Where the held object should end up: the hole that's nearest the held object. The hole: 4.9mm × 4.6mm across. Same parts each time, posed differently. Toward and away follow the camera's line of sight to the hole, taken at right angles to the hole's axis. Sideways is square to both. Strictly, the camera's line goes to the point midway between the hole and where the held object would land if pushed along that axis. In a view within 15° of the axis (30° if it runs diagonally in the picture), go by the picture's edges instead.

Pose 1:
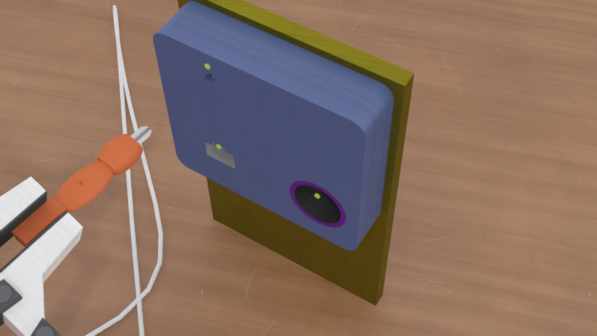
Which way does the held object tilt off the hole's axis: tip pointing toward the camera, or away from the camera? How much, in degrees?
Toward, 6°
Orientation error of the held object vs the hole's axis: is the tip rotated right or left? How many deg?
Right, 5°
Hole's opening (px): (209, 77)

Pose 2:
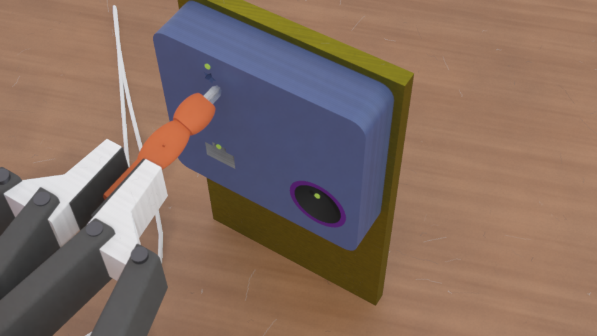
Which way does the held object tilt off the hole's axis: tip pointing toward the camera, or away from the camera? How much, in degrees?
Toward, 8°
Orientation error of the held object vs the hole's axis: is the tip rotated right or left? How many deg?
Right, 1°
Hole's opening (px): (209, 77)

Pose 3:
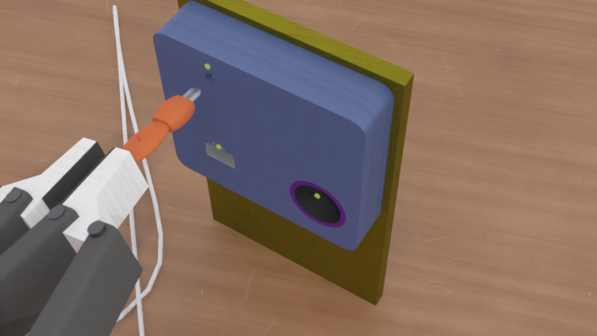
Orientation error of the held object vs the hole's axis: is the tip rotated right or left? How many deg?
Right, 3°
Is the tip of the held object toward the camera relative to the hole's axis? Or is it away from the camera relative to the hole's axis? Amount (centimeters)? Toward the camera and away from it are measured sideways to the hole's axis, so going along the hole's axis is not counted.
0.00 cm
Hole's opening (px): (209, 77)

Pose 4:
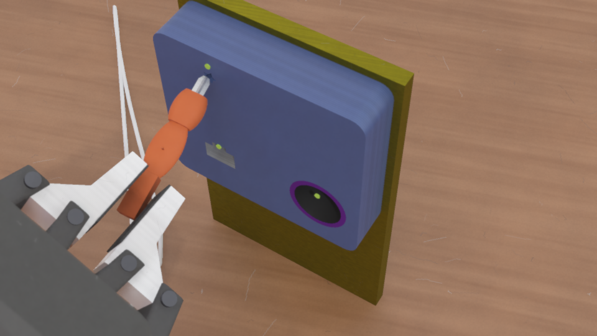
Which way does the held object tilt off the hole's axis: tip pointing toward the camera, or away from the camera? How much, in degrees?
Toward, 14°
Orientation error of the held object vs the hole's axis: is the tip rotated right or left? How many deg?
Left, 12°
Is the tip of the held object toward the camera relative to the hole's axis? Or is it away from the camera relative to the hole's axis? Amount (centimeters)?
Toward, 0.16 cm
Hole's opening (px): (209, 77)
